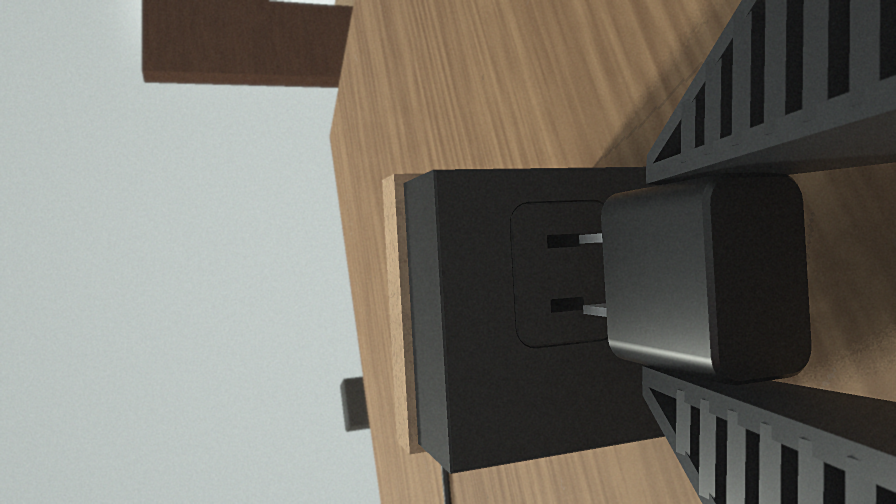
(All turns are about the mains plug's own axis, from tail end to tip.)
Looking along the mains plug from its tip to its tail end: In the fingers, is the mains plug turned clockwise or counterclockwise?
clockwise
